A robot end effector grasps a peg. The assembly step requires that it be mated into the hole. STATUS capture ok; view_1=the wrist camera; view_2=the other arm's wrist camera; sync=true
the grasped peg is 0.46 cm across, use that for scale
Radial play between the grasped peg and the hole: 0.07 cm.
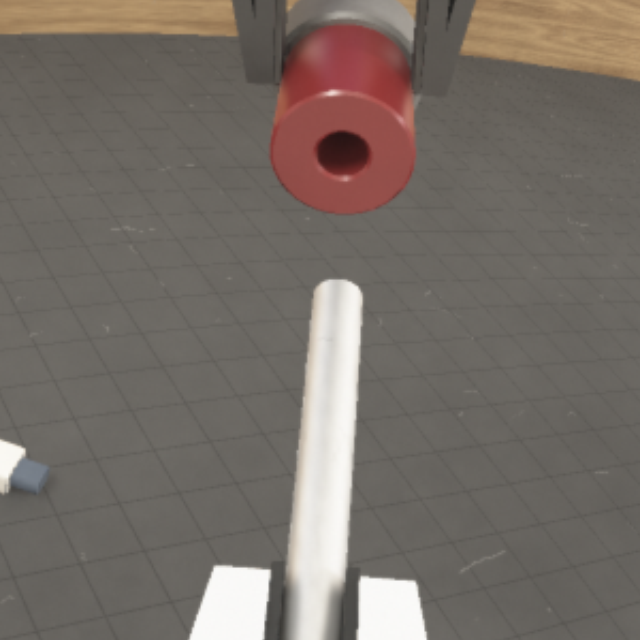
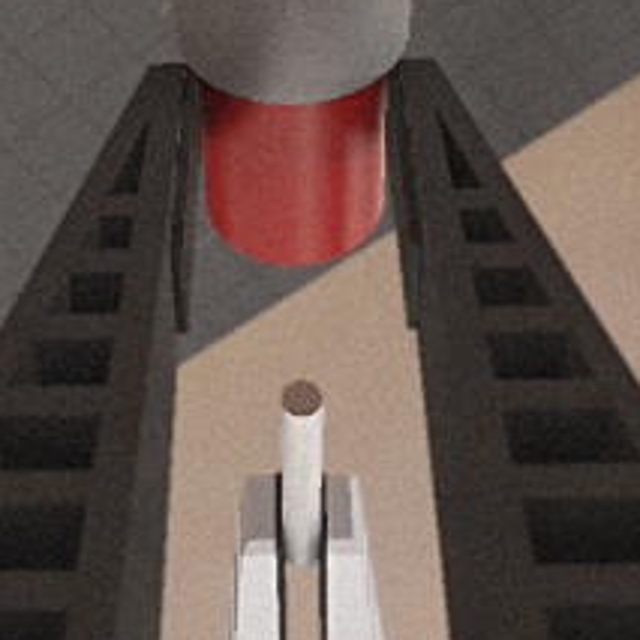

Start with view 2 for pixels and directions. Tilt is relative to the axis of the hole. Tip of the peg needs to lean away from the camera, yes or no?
Yes
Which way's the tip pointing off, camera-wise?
Toward the camera.
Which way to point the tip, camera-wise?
Away from the camera.
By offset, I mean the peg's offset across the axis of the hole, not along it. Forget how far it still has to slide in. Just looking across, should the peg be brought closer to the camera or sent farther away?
farther away
